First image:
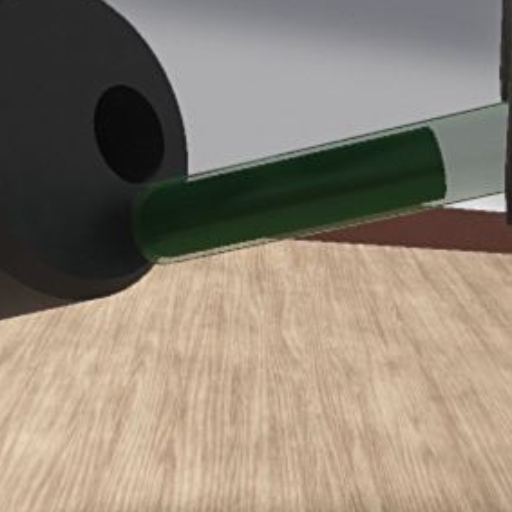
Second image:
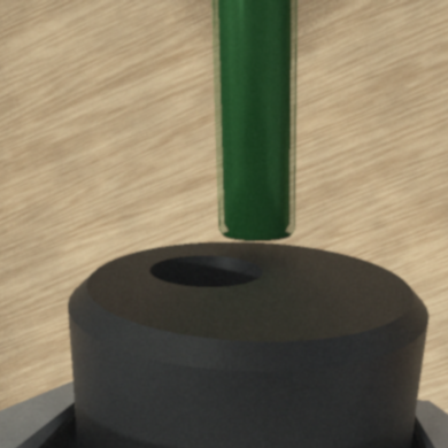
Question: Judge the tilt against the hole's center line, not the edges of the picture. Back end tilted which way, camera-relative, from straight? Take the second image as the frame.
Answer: Away from the camera.

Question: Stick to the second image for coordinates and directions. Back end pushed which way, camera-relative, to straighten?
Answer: Toward the camera.

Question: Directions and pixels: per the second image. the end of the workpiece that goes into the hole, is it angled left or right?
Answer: right

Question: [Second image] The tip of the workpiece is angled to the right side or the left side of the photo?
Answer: It is angled to the right side.

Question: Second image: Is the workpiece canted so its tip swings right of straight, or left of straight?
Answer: Right

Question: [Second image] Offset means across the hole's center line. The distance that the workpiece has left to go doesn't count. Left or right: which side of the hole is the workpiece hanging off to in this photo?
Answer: right

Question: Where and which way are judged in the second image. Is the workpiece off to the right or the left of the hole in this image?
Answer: The right

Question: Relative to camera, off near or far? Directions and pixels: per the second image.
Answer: Far

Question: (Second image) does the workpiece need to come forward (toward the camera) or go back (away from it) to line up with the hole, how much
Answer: forward, 12.7 mm

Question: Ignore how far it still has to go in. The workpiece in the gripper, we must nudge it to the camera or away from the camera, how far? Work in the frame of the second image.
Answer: To the camera, 12.7 mm.
